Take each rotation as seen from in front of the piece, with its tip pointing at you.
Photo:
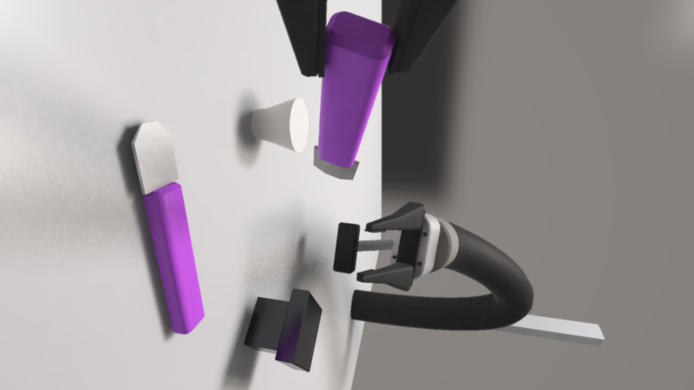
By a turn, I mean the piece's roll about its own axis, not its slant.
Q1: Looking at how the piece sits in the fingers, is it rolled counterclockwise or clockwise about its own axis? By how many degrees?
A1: counterclockwise, 26 deg
